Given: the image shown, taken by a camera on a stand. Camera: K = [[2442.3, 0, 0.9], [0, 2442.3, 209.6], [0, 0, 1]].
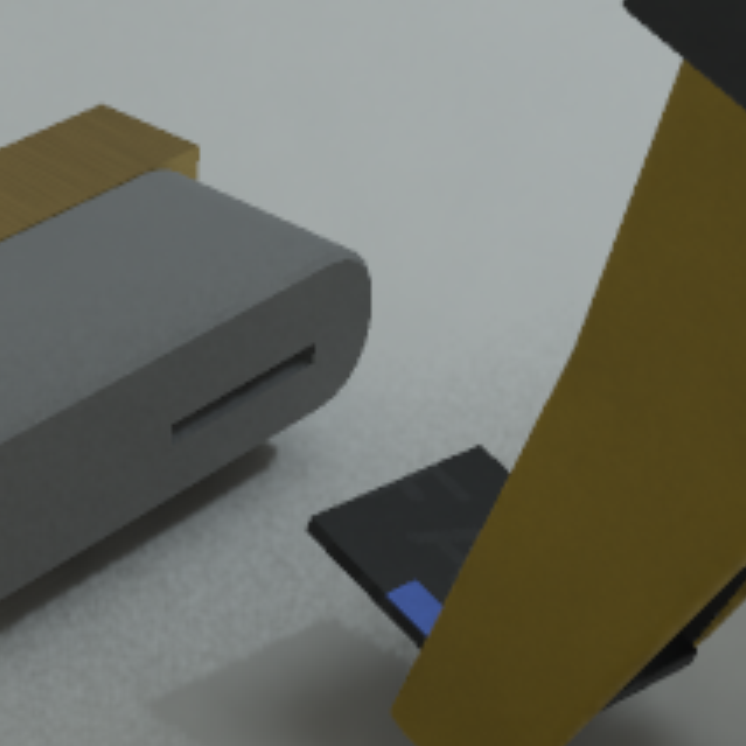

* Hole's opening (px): (244, 393)
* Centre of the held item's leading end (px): (394, 485)
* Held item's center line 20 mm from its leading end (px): (526, 616)
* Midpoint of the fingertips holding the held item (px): (546, 682)
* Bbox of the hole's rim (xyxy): [171, 342, 315, 446]
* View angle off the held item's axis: 65 degrees
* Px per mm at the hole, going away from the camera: 4.7
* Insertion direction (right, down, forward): [-0.70, -0.34, 0.63]
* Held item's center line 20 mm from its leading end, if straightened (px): (556, 569)
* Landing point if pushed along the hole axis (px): (208, 390)
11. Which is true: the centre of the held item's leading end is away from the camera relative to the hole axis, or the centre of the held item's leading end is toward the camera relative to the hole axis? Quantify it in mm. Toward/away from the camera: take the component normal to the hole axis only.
7 mm toward
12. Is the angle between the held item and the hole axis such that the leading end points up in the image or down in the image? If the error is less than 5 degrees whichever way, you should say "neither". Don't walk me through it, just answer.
Up
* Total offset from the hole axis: 7 mm
